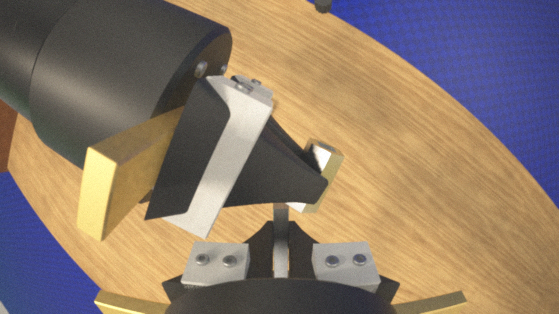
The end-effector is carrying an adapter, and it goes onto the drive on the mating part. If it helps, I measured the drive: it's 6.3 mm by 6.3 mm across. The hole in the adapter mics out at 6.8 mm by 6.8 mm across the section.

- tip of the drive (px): (280, 205)
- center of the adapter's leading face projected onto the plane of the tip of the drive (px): (298, 209)
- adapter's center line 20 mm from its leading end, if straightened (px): (300, 153)
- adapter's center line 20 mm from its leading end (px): (321, 158)
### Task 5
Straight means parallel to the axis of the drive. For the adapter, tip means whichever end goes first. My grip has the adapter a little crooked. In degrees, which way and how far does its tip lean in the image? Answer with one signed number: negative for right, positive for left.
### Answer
22°
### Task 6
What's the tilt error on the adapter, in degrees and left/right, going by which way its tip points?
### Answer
22° left
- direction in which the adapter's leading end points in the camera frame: [-0.38, 0.88, 0.30]
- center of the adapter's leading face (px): (299, 203)
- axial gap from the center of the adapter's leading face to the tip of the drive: 2.6 mm
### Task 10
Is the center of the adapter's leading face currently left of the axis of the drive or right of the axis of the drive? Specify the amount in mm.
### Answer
right, 7.1 mm
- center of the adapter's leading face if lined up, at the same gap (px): (281, 199)
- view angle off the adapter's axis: 65 deg
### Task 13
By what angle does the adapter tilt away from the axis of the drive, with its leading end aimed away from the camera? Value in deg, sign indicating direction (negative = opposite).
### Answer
0
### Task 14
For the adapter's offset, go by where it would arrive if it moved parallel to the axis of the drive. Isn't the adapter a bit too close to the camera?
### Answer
Yes
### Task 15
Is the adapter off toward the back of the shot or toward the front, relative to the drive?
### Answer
Toward the front
